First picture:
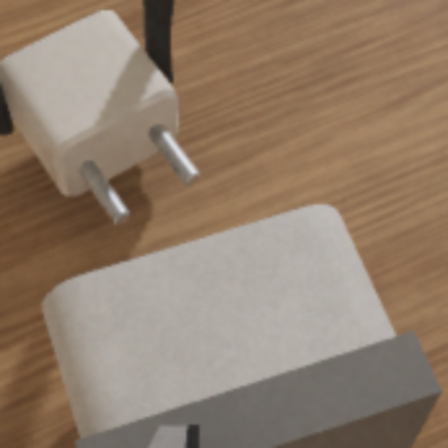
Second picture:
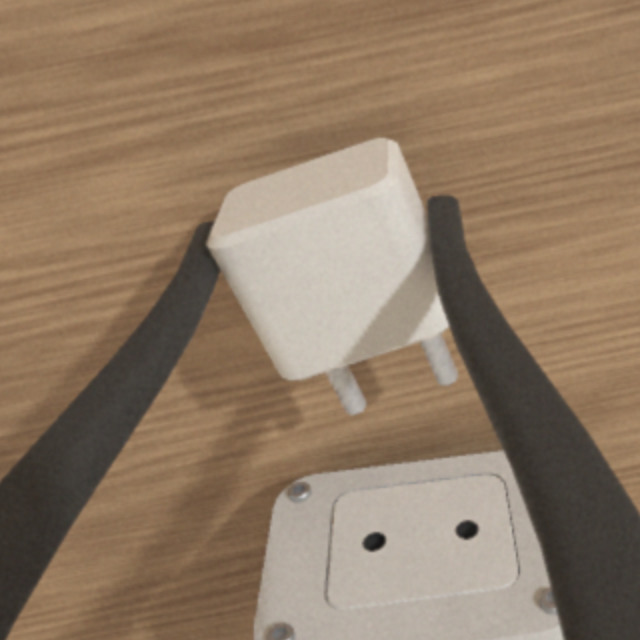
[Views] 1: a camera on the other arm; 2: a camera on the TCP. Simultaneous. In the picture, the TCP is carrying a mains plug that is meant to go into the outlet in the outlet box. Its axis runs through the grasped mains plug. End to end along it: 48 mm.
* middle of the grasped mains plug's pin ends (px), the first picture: (158, 200)
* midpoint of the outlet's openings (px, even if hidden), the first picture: (200, 298)
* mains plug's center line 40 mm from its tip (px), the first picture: (74, 82)
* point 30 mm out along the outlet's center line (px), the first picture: (156, 183)
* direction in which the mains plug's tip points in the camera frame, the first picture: [0.53, 0.76, -0.38]
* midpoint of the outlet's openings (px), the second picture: (420, 535)
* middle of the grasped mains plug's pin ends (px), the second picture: (402, 393)
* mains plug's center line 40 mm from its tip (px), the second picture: (321, 224)
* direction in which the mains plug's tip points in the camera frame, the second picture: [0.31, 0.83, 0.47]
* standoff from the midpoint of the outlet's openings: 3.1 cm
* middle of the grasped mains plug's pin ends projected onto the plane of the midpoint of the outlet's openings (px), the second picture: (420, 506)
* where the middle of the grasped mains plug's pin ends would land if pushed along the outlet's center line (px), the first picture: (201, 313)

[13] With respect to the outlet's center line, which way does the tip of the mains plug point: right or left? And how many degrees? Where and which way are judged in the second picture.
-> right, 13 deg

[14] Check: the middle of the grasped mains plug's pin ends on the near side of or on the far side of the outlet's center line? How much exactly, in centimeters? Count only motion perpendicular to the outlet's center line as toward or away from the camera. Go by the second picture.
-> far side, 0.8 cm

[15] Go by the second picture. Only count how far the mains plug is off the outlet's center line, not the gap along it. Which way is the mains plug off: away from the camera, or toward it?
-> away
